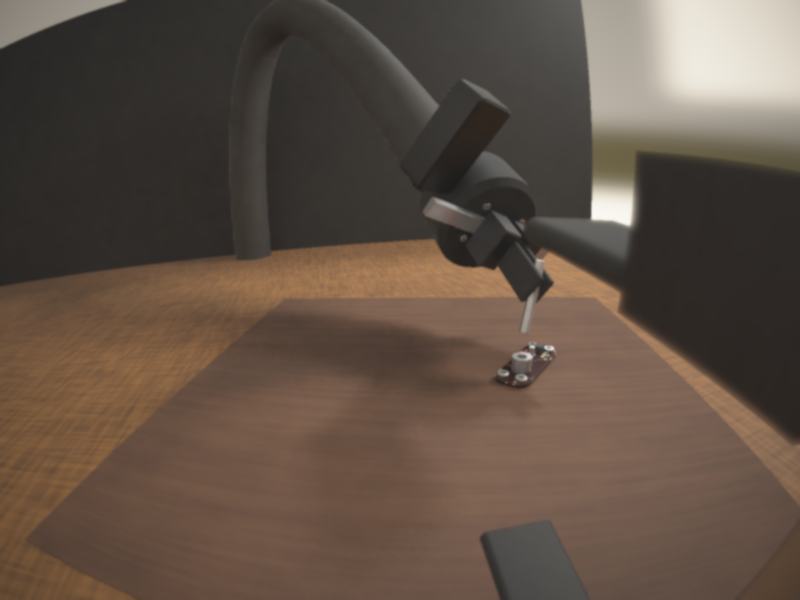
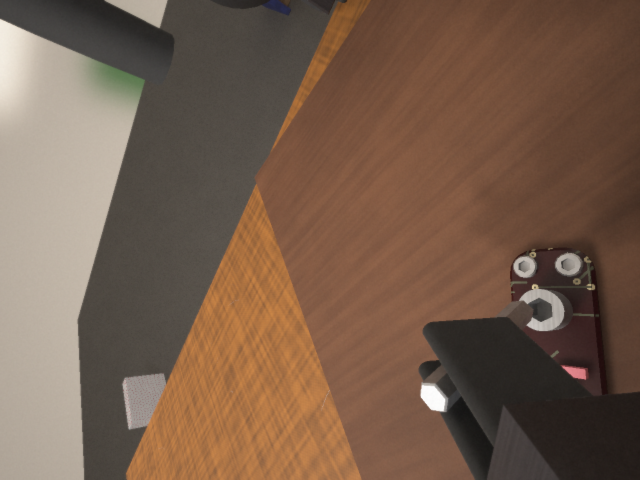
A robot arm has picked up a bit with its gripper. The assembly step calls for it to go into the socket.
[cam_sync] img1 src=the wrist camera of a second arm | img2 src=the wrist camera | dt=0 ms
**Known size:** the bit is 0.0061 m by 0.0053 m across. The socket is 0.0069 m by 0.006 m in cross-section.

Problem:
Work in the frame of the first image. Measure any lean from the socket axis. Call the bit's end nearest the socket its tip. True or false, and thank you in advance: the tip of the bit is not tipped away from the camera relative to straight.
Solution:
True
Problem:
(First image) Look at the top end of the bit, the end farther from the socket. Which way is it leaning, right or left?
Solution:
Right
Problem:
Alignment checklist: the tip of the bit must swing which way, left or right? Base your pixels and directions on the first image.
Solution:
right
